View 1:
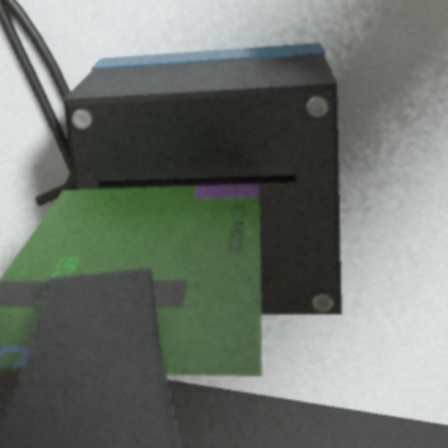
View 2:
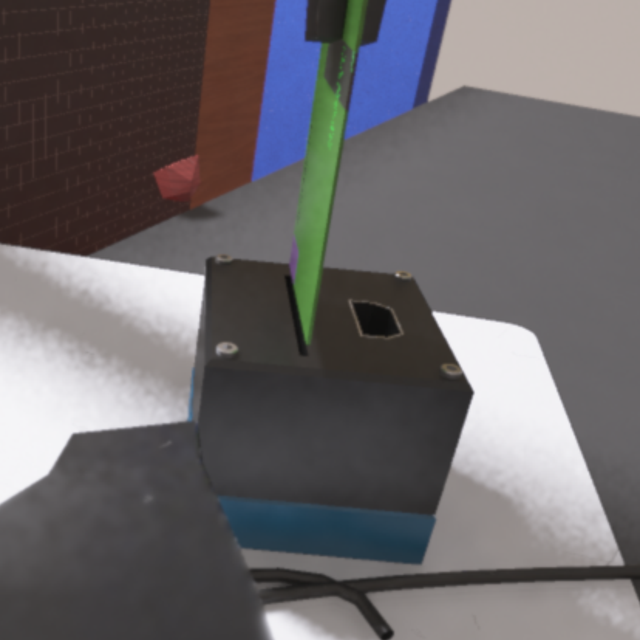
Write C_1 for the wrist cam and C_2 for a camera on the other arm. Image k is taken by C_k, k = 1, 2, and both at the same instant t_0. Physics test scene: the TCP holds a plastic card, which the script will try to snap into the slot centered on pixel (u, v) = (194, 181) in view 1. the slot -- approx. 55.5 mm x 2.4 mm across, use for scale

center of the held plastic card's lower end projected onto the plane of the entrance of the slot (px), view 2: [294, 325]
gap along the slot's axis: 0.007 m

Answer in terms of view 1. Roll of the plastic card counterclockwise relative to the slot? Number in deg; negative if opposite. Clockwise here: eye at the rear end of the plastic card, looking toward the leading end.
0
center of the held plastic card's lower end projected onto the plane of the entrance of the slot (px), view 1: [161, 179]
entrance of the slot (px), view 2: [295, 311]
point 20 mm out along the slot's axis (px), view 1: [188, 209]
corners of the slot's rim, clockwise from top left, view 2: [283, 274], [291, 275], [308, 356], [299, 355]
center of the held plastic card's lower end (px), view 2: [298, 301]
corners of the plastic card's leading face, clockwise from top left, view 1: [68, 190], [253, 184], [253, 187], [68, 193]
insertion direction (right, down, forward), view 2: [-0.08, 0.84, 0.54]
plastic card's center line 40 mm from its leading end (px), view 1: [135, 250]
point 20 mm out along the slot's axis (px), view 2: [307, 244]
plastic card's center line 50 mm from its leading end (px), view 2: [328, 108]
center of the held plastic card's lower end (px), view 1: [158, 188]

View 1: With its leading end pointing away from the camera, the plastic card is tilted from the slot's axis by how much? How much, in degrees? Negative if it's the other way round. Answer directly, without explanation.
+1

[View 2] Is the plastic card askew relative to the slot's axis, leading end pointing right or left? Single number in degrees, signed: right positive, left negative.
+1
